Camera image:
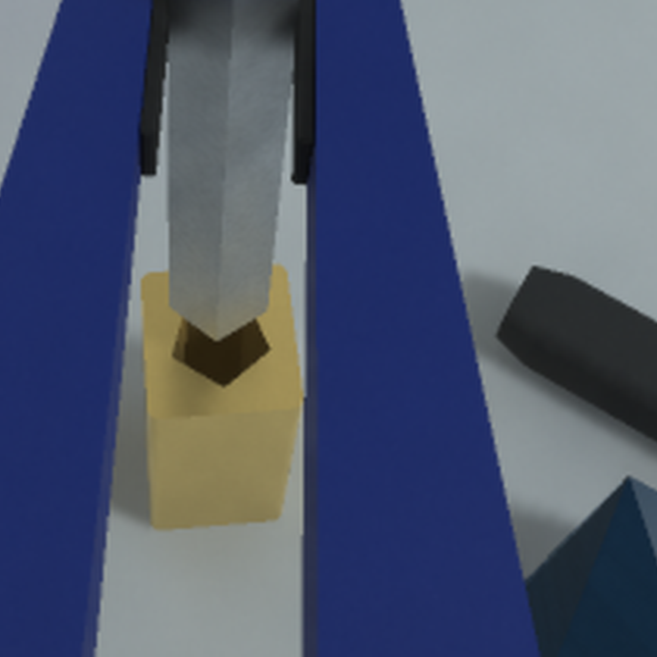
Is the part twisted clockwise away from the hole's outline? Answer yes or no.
Yes
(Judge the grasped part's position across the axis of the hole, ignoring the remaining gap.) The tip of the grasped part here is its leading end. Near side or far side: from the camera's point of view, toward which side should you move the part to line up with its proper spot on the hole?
Near side
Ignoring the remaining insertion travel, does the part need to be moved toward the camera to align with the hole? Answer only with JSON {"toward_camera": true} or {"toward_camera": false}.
{"toward_camera": true}
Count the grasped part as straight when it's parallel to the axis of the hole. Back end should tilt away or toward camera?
toward
